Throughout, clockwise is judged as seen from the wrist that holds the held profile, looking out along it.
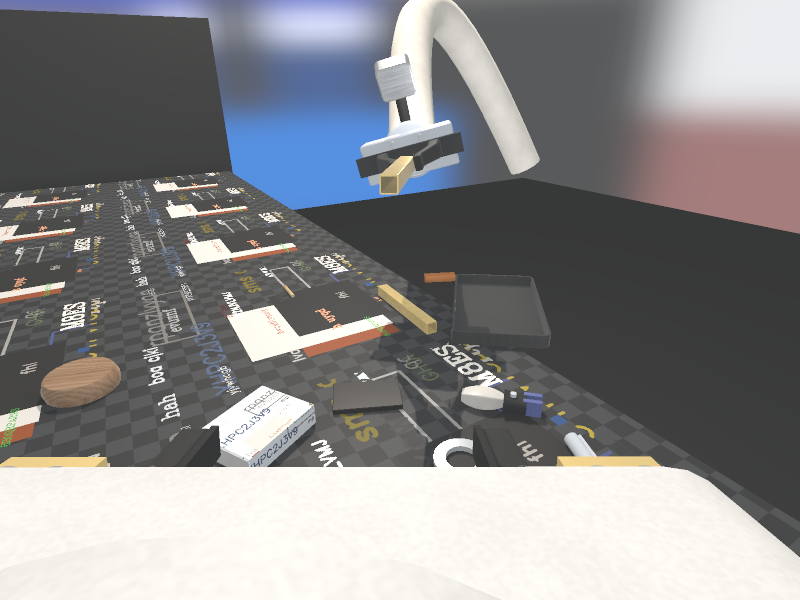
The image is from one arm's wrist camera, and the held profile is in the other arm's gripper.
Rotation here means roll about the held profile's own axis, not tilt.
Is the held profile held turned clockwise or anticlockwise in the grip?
Anticlockwise
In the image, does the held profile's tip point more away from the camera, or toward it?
Toward
